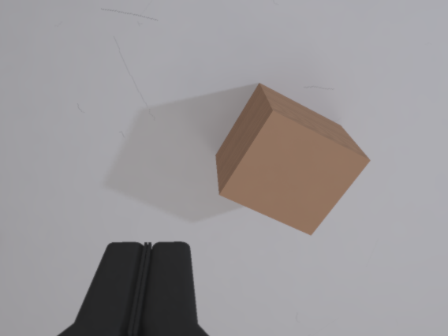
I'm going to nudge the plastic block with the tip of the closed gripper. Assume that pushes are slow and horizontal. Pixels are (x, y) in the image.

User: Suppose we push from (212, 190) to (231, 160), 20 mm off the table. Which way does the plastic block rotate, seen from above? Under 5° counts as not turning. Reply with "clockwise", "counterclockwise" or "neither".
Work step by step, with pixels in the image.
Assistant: In the image, it goes mostly up.
The center of mass is at (284, 157). Projected to the push's height, it's at (282, 153).
The push's line passes left of the center of mass.
Pushing up, left of the center of mass, turns it clockwise.
Answer: clockwise
